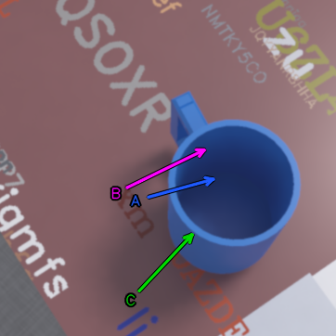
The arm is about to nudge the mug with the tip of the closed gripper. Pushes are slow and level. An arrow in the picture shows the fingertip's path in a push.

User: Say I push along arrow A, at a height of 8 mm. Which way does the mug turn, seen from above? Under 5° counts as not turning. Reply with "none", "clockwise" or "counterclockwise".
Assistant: clockwise
